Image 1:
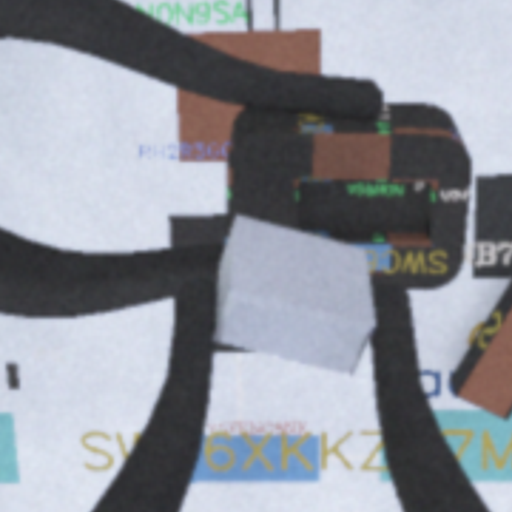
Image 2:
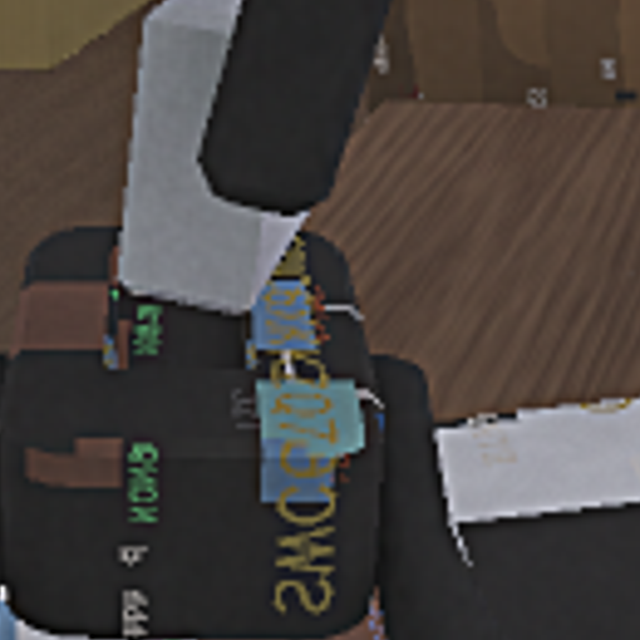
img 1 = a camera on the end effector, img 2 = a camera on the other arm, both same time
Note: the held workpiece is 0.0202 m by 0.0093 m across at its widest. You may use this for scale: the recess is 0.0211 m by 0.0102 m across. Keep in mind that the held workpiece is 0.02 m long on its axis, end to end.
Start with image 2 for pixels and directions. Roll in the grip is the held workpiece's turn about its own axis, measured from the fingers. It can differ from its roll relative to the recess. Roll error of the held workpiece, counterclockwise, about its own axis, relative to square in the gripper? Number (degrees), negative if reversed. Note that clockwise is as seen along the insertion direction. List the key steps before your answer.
Across its leading end, its midline runs from [170, 243] to [267, 264]
Square in the fingers, that would run from [168, 249] to [268, 259]
So it's rolled about 16° clockwise
So: -16

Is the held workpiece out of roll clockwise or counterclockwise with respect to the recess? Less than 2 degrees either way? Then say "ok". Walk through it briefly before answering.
Across its leading end, its midline runs from [170, 243] to [267, 264]
Matched to the recess, that would run from [168, 249] to [268, 259]
So it's rolled about 16° clockwise
So: Clockwise

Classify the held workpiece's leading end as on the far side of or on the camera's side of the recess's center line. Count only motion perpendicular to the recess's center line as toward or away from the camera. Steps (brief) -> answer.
Image 2: leading end at [218, 254], recess at [179, 302]
Image 1: leading end at [292, 253], recess at [364, 212]
Let g be the gap along the axis, d the offset away from image 2's camera, and s the offset to the right in image 2
s ≈ 2.9 mm
In image 2 it looks 3.5 mm out along the axis: 0.9 g + 0.44 d - 0.01 s = 3.5
In image 1 it looks -11.9 mm across the axis (right is positive): 0.98 d - 0.22 s = -11.9
Solving: g = 9.5 mm, d = -11.5 mm
So: Camera's side

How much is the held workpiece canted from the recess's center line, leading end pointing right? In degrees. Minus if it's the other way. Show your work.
Leading end at [218, 254]
10 mm back along its center line: [235, 124]
If it were straight, that would be at [221, 123]
The difference has a component of 14.1 px right
At about 14.29 px/mm, that's 14.1 / 14.29 = 1.0 mm
Its back end leans asin(1.0 / 10) = 6° that way, so its leading end points left
So: -6
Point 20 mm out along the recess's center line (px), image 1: [375, 273]
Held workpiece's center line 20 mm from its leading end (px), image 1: [293, 335]
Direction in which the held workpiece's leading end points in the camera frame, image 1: [0.06, -0.46, 0.88]
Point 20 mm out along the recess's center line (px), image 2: [182, 66]
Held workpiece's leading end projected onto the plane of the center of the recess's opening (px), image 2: [216, 371]
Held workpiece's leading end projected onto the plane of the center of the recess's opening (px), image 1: [291, 225]
